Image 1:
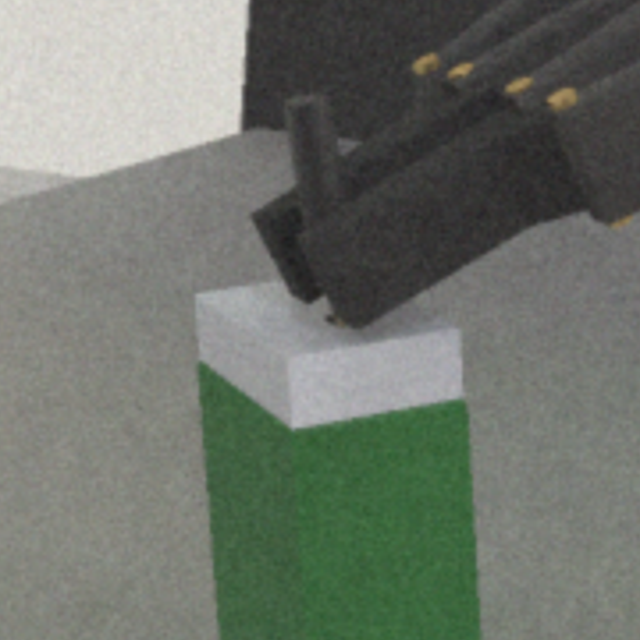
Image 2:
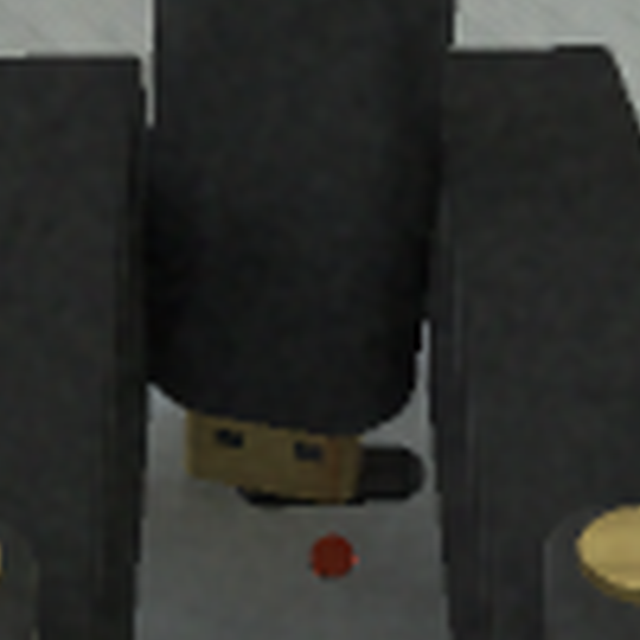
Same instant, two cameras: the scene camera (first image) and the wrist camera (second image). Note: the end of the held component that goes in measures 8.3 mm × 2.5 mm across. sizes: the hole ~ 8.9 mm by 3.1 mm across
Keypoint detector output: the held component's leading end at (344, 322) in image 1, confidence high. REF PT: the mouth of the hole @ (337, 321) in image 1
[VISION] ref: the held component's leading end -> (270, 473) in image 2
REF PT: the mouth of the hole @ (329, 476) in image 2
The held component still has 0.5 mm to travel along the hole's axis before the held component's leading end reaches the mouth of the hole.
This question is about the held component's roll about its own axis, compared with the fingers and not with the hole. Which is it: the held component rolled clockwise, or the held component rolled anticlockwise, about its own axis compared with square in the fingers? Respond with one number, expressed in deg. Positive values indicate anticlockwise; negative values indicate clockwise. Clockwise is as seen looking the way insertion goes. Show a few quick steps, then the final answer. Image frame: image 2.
Across its tip, its midline runs from (183, 458) to (357, 488)
Square in the fingers, that would run from (181, 471) to (358, 475)
So it's rolled about 10° clockwise
Final answer: -10

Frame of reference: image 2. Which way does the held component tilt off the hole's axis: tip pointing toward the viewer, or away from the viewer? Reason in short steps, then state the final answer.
If it were straight, the held component would be seen about 36° from end-on
It's seen about 40° from end-on
Its back end leans 40 - 36 = 4° away from the viewer, so its tip points toward the viewer
Final answer: Toward

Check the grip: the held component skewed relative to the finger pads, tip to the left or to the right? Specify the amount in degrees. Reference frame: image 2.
Left, 4 degrees

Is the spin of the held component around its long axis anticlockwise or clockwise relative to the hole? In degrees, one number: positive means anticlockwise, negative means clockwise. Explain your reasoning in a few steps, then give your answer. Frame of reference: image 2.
Across its tip, its midline runs from (183, 458) to (357, 488)
Matched to the hole, that would run from (181, 471) to (358, 475)
So it's rolled about 11° clockwise
Final answer: -11

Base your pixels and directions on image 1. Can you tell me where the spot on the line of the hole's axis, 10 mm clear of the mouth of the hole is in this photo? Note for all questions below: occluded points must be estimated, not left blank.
(333, 264)

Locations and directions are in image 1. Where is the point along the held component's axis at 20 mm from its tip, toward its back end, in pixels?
(324, 206)

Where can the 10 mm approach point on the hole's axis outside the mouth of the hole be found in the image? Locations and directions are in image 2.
(322, 335)

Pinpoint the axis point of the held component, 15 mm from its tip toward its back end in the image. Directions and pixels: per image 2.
(287, 238)

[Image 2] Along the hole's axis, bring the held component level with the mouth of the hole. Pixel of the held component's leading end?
(270, 480)

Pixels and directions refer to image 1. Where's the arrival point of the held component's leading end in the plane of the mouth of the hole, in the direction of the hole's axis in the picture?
(344, 325)

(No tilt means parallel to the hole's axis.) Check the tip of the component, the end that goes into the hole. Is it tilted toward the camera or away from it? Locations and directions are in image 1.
Toward the camera
